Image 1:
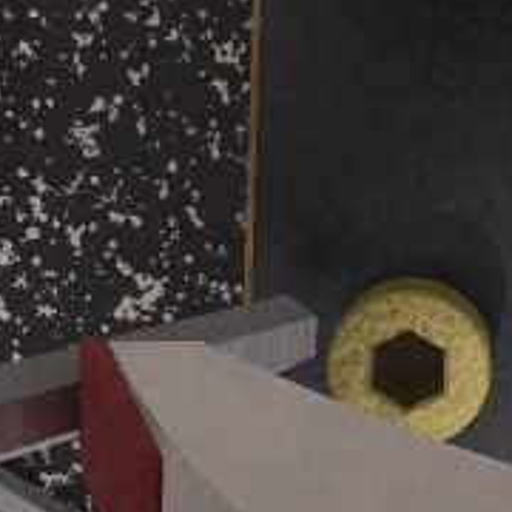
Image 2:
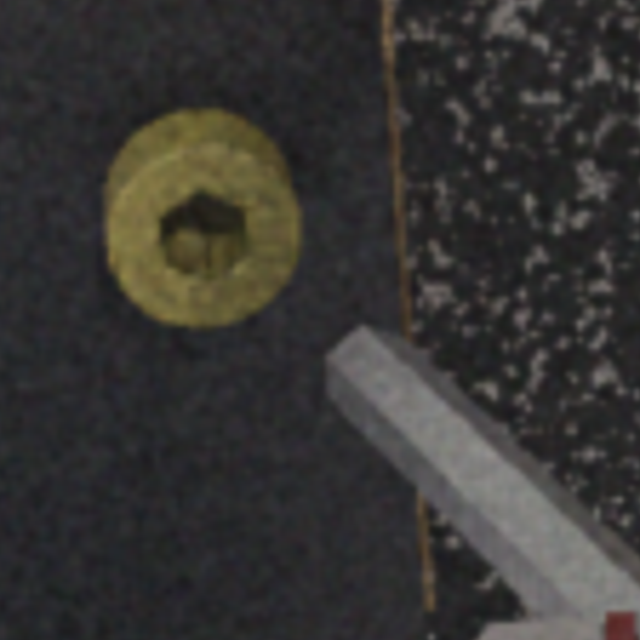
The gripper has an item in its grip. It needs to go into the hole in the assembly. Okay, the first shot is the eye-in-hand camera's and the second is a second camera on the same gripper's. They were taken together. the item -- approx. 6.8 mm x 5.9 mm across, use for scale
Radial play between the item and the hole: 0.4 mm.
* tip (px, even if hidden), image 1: (286, 332)
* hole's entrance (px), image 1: (407, 369)
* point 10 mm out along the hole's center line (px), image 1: (403, 389)
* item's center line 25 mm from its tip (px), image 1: (167, 366)
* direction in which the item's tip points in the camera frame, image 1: [0.53, -0.10, 0.84]
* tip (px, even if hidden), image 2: (363, 364)
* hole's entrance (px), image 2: (204, 239)
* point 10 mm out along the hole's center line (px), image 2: (212, 289)
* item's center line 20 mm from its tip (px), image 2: (484, 483)
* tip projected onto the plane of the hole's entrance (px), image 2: (340, 288)
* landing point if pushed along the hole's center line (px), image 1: (301, 307)
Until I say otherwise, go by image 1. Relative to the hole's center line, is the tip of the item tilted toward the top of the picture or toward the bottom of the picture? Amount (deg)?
2° down
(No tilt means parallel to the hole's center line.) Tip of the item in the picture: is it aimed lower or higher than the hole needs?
lower
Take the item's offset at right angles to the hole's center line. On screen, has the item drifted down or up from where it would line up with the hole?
Up
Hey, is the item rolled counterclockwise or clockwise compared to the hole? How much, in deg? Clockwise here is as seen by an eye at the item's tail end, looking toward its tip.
0°
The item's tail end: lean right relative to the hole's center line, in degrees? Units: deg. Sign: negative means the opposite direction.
-16
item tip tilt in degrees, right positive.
16
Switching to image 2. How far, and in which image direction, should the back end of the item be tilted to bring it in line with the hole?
16° to the left
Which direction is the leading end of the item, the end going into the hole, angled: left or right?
left
